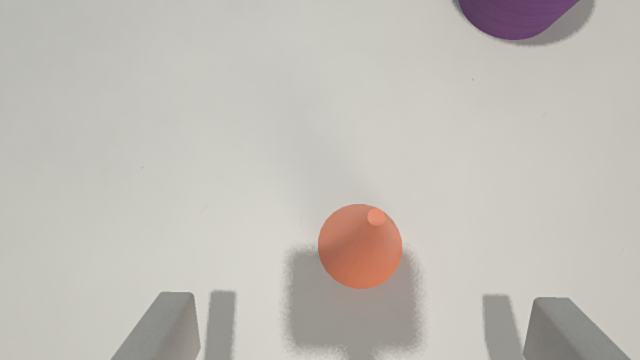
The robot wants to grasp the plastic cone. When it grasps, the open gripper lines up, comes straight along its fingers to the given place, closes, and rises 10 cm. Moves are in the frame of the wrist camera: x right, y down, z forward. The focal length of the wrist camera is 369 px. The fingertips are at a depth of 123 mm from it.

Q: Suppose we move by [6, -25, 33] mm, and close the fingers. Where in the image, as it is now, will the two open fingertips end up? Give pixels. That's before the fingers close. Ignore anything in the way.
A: [236, 234] and [496, 236]

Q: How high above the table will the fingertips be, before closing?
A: 22 mm

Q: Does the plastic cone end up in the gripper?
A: Yes

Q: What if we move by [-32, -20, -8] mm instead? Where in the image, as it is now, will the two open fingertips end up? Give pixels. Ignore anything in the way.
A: [89, 267] and [436, 271]

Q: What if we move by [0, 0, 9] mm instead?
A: [206, 312] and [512, 317]
